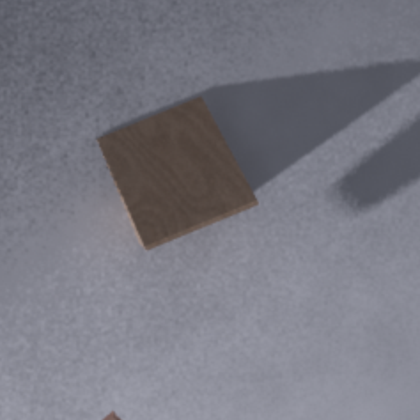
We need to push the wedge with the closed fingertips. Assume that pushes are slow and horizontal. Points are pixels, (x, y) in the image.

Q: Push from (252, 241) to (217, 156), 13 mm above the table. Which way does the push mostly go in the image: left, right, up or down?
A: up

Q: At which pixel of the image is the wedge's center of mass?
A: (179, 185)

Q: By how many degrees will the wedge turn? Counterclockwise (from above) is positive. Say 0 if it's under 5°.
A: 50
